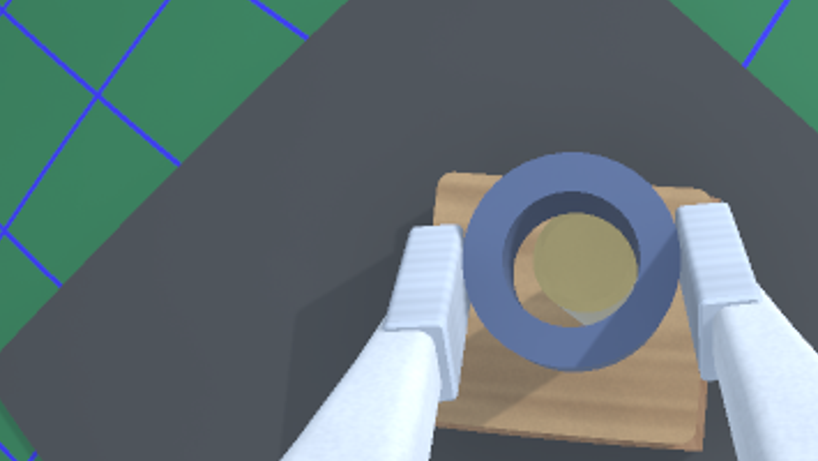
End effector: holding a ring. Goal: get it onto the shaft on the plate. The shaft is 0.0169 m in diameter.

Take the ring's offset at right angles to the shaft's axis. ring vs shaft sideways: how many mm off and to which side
1.4 mm, left

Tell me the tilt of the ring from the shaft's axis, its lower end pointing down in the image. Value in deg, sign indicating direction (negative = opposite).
1

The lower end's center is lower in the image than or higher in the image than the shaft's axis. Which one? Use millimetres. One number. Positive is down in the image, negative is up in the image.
2.7
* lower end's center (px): [575, 273]
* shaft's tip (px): [585, 258]
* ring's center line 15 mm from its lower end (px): [571, 260]
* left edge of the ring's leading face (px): [477, 273]
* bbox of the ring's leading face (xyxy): [477, 178, 673, 372]
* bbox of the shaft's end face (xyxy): [541, 214, 629, 301]
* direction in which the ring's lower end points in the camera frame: [0.04, 0.33, 0.94]
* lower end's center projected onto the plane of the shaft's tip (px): [576, 275]
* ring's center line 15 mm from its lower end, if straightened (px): [565, 262]
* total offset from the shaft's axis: 3.1 mm
